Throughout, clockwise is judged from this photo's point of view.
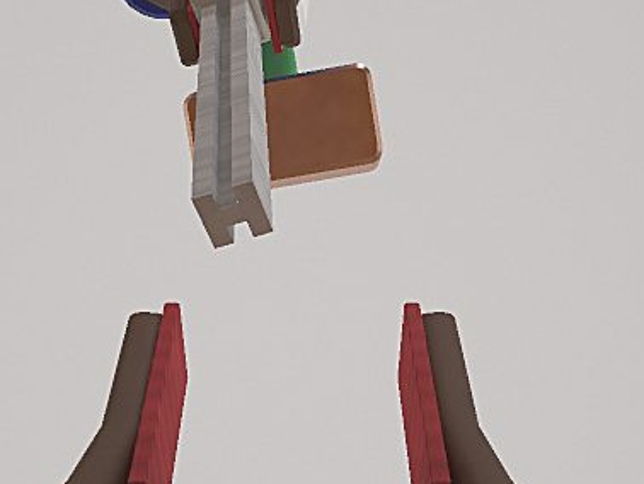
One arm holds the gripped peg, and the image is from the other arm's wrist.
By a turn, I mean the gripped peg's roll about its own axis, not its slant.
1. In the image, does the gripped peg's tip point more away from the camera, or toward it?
Toward

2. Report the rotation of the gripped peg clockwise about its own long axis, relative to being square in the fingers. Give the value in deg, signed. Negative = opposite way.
-8

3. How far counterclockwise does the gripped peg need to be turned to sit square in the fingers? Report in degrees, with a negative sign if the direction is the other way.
-8
